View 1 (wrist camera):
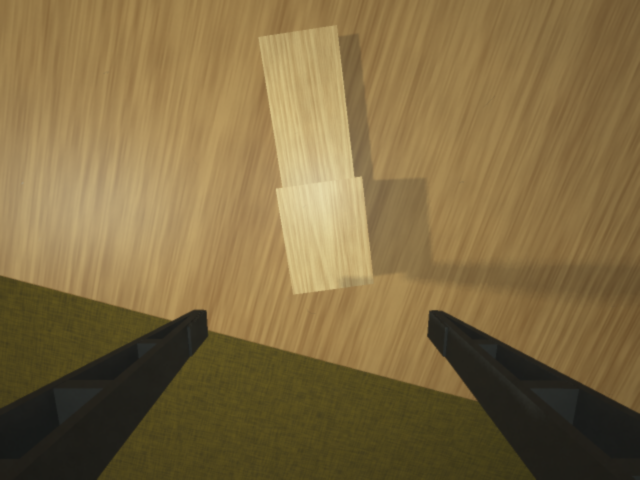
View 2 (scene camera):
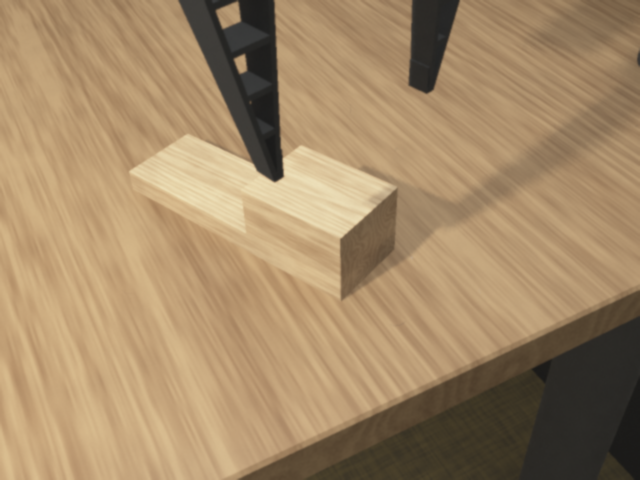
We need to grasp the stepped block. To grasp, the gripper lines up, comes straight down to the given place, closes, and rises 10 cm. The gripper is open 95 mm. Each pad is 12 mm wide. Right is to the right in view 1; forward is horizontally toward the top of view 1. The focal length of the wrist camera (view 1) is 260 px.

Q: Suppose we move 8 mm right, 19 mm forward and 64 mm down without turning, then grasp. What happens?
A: It's held firmly, and lifts cleanly.

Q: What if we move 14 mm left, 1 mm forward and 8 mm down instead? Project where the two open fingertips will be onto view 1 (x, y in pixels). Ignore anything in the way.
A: (184, 312) and (391, 313)

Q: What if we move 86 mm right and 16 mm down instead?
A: (395, 307) and (586, 307)
